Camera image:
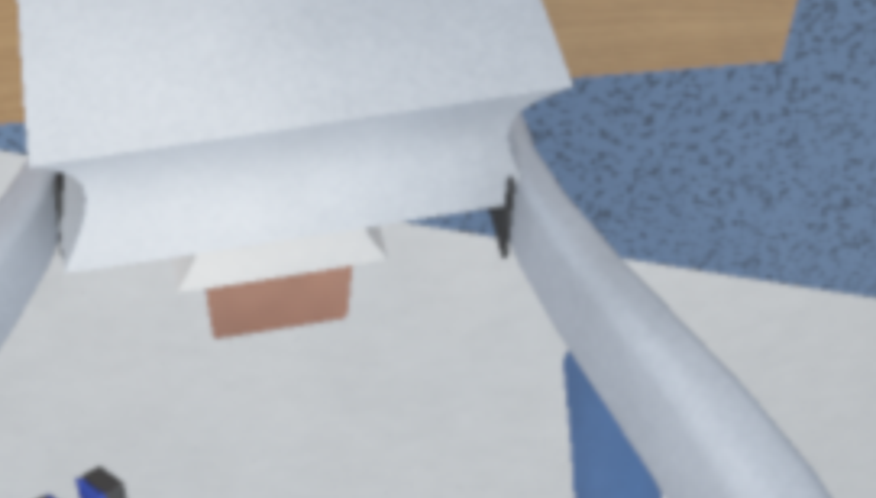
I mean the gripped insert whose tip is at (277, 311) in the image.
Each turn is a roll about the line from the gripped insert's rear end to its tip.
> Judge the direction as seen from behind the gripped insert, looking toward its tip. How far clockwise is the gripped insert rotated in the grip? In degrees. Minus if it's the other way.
-10

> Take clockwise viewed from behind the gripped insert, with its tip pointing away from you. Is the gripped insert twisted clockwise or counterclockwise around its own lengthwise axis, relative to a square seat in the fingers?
Counterclockwise

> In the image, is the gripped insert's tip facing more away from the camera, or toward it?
Away
